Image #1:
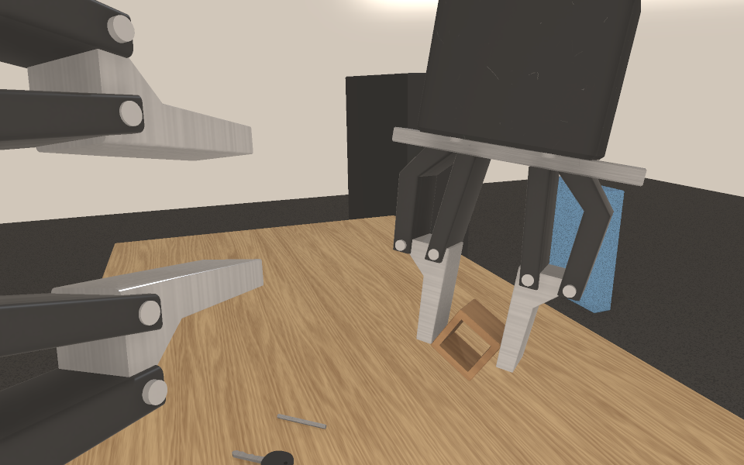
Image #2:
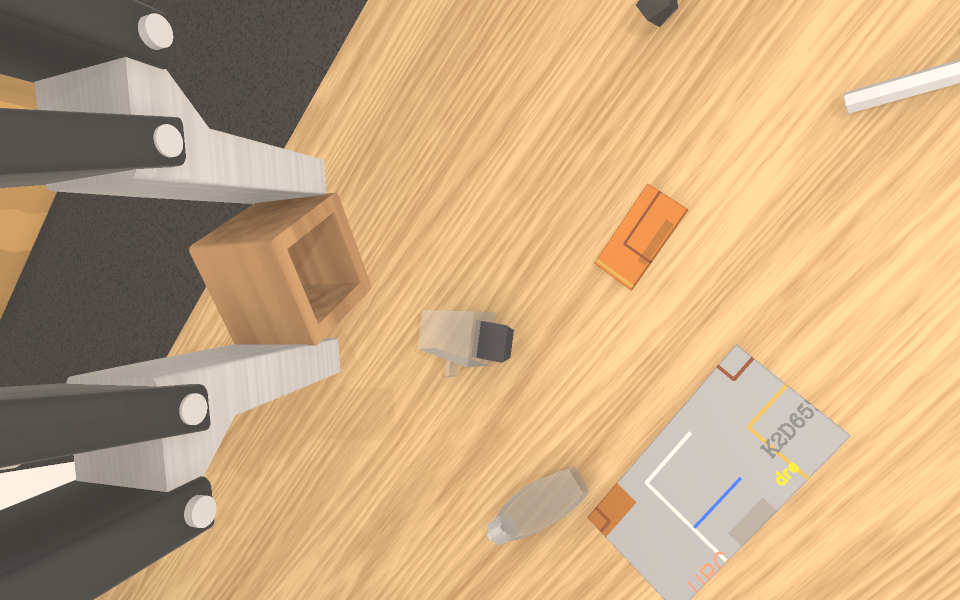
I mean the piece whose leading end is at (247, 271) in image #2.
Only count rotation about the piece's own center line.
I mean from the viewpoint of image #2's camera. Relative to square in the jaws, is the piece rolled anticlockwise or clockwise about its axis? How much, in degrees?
26.3 degrees anticlockwise

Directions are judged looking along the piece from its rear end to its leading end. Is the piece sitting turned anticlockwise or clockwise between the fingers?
anticlockwise

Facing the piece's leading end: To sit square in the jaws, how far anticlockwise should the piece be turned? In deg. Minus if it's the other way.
26.3
